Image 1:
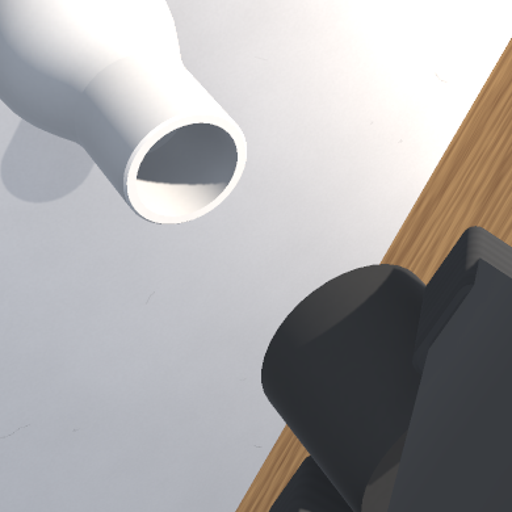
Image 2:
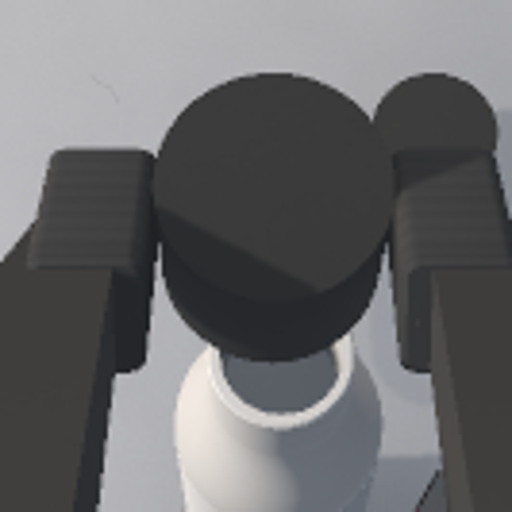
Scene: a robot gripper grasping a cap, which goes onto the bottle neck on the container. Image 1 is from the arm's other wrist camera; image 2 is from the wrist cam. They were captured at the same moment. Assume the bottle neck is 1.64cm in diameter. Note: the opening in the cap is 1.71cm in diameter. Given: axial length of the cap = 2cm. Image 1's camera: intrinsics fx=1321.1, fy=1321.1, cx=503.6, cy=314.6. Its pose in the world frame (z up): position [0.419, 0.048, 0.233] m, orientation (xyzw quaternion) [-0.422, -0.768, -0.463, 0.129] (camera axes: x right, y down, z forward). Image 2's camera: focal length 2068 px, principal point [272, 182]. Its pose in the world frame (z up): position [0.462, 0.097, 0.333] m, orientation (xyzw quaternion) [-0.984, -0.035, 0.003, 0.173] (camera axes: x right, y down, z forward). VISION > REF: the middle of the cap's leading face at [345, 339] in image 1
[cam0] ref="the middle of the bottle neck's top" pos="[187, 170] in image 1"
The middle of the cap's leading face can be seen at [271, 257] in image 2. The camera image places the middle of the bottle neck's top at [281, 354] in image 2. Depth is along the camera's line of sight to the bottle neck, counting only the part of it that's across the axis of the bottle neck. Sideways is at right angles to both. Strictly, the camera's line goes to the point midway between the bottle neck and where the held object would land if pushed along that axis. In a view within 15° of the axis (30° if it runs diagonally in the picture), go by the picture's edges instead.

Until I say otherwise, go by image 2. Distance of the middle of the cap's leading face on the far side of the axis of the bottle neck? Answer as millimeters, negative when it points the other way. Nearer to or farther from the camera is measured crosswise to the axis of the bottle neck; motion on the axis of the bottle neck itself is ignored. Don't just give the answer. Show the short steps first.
Image 2: leading end at [271, 257], bottle neck at [281, 354]
Image 1: leading end at [345, 339], bottle neck at [187, 170]
Let g be the gap along the axis, d the offset away from image 2's camera, and s the offset to the right in image 2
s ≈ -1.3 mm
In image 2 it looks 9.0 mm out along the axis: 0.26 g + 0.97 d + 0.01 s = 9.0
In image 1 it looks 24.0 mm out along the axis: 0.69 g + 0.66 d + 0.29 s = 24.0
Solving: g = 35.6 mm, d = -0.2 mm
Answer: -0.2

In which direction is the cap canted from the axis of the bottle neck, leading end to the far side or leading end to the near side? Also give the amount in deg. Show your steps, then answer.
Leading end at [271, 257]
10 mm back along its center line: [272, 222]
If it were straight, that would be at [271, 223]
The difference has a component of 0.8 px to the far side
At about 10.65 px/mm, that's 0.8 / 10.65 = 0.1 mm
Its rear end leans asin(0.1 / 10) = 1° that way, so its leading end points to the near side
Answer: Near side, 1°
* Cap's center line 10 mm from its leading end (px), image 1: [396, 400]
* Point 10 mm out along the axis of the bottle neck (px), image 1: [227, 216]
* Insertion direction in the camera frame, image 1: [-0.59, -0.60, 0.54]
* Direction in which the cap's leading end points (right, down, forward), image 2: [-0.01, 0.35, 0.94]
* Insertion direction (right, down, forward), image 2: [-0.01, 0.34, 0.94]
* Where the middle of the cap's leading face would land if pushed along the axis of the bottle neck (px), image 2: [269, 355]
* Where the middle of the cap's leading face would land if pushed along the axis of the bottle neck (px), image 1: [192, 161]
